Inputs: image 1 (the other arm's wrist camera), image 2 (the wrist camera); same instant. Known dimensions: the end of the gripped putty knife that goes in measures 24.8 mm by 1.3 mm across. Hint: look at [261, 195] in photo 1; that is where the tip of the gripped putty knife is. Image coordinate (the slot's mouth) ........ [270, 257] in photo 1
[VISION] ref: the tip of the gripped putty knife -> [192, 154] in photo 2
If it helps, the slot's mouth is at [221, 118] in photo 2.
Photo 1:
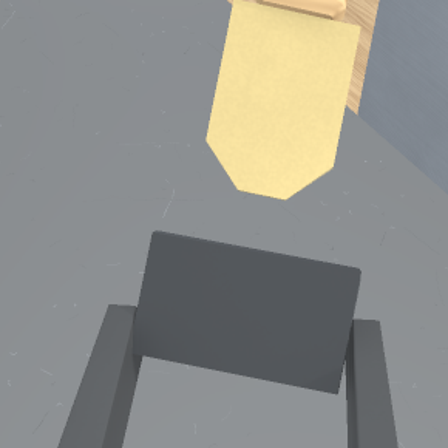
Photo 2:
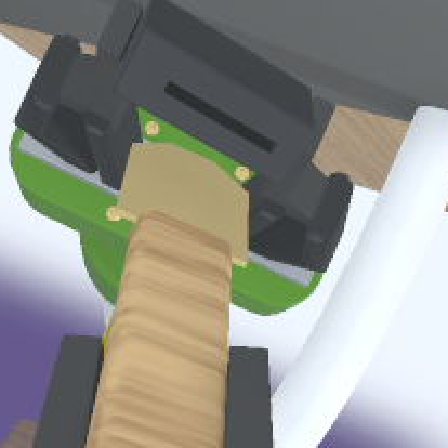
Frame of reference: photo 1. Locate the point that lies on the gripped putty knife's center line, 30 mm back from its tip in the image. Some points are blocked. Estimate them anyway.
[292, 42]
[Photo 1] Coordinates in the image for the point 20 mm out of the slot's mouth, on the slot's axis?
[290, 159]
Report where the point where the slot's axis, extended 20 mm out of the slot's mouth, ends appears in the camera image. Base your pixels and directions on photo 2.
[218, 158]
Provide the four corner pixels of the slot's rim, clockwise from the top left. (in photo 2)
[169, 80], [277, 143], [270, 153], [163, 91]
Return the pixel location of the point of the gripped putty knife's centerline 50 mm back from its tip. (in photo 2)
[176, 282]
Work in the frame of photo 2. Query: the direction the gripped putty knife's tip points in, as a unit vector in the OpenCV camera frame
[-0.01, -0.65, 0.76]
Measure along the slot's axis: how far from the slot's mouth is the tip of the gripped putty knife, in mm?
10.4 mm
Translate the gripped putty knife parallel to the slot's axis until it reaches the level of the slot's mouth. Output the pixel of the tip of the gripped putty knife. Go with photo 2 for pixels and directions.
[195, 133]
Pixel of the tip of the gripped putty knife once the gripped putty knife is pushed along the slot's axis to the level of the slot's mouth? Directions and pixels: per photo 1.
[251, 248]
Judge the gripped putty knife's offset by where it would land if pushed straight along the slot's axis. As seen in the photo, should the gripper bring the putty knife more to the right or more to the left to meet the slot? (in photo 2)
It should bring it more to the right.
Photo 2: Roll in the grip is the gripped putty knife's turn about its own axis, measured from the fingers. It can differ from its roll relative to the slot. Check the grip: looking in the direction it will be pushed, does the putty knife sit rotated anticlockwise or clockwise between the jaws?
It sits rotated clockwise between the jaws.
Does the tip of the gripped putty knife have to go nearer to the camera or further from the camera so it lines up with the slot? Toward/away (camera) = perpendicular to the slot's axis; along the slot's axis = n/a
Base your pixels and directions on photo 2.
Nearer
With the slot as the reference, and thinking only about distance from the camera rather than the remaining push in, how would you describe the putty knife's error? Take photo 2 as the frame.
Further from the camera than the target
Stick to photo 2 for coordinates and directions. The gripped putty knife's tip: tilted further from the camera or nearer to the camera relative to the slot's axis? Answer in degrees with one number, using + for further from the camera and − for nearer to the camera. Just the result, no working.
0
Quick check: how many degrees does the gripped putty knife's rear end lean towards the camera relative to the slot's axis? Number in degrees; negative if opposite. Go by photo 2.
0
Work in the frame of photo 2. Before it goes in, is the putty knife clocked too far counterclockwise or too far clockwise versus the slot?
counterclockwise
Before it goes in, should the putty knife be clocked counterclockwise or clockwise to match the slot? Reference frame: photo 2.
clockwise
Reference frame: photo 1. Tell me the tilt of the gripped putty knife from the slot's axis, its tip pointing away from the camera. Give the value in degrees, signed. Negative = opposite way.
0
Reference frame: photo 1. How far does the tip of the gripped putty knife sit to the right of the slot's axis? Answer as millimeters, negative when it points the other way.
-4.1
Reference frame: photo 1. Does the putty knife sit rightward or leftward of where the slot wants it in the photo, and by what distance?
Leftward, 4.1 mm
